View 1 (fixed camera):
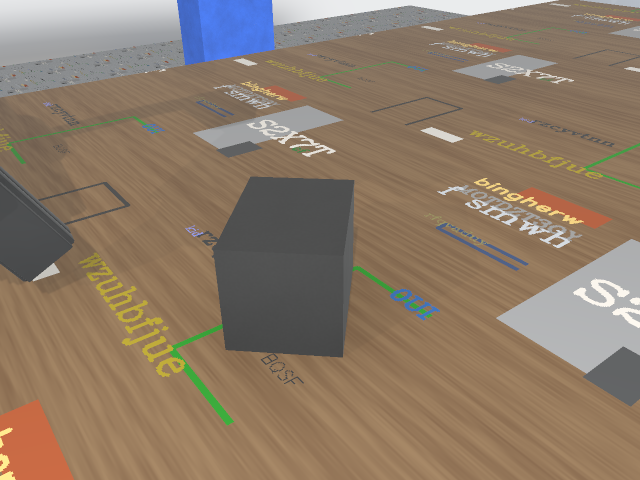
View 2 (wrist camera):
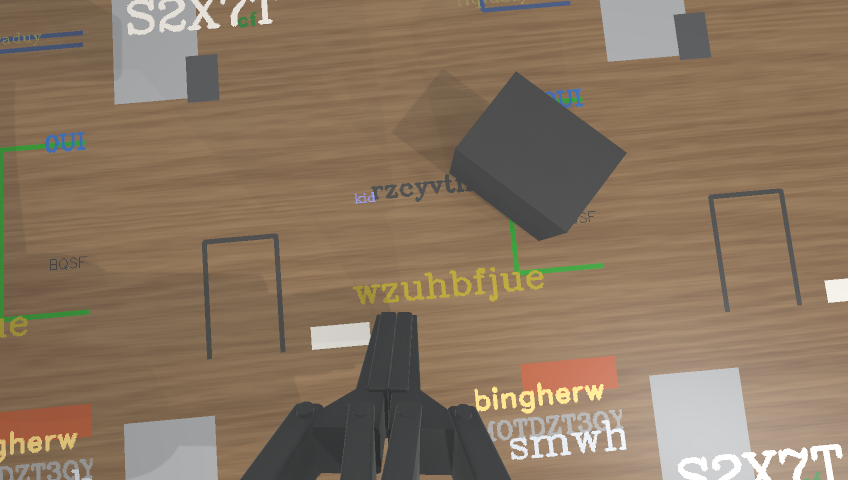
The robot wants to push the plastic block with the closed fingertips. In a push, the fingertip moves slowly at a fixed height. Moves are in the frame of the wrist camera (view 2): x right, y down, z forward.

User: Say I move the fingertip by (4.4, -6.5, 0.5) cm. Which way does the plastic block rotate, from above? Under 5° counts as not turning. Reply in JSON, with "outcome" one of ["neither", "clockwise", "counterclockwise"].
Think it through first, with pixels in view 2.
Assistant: The push goes from (397, 334) to (509, 167).
In view 2, it goes mostly up.
The center of mass is at (528, 164).
The push's line passes left of the center of mass.
Pushing up, left of the center of mass, turns it clockwise.
Answer: {"outcome": "clockwise"}
